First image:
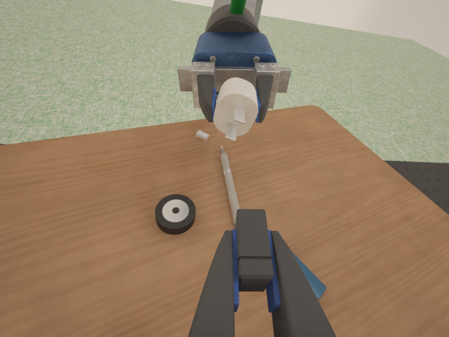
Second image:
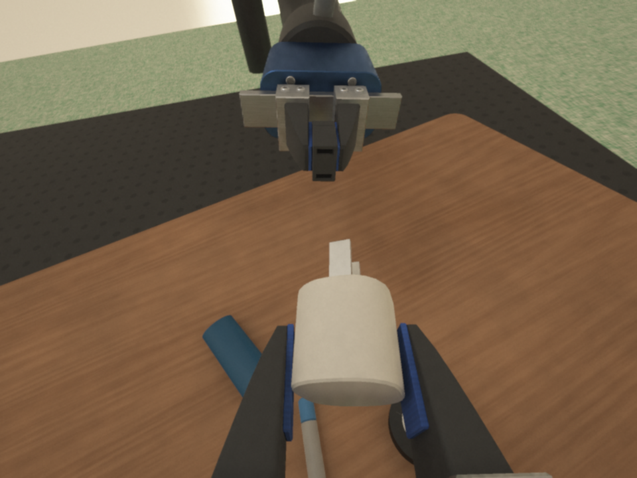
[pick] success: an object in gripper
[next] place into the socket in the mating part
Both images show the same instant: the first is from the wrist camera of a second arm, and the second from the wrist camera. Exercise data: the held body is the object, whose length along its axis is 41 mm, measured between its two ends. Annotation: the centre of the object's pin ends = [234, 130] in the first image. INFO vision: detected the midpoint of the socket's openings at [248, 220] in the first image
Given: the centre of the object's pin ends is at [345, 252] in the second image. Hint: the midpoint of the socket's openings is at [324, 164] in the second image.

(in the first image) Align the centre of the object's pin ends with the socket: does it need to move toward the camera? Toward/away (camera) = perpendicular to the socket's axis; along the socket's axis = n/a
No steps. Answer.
no
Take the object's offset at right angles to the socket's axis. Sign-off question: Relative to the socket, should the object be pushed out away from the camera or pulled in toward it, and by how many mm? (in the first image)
Out away from the camera, 3 mm
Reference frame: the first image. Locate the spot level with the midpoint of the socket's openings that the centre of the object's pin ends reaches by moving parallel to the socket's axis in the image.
[237, 217]
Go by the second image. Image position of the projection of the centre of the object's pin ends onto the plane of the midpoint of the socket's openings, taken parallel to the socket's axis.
[335, 160]
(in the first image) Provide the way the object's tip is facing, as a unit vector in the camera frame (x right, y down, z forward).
[-0.06, 0.67, -0.74]
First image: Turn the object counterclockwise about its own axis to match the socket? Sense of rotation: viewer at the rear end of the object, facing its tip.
no
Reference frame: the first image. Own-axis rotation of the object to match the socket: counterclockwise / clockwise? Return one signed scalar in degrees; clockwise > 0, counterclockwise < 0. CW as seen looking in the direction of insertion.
20
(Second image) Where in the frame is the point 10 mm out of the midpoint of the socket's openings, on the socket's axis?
[325, 177]
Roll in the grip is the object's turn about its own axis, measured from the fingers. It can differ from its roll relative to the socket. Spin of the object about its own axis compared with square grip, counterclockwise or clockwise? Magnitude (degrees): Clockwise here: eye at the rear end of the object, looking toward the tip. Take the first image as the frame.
counterclockwise, 20°
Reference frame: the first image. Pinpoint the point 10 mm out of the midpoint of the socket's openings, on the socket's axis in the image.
[247, 199]
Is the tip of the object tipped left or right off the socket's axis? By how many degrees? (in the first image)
left, 2°
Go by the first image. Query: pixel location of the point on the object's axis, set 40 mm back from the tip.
[235, 99]
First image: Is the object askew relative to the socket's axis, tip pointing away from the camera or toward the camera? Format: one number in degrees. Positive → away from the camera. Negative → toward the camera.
-7
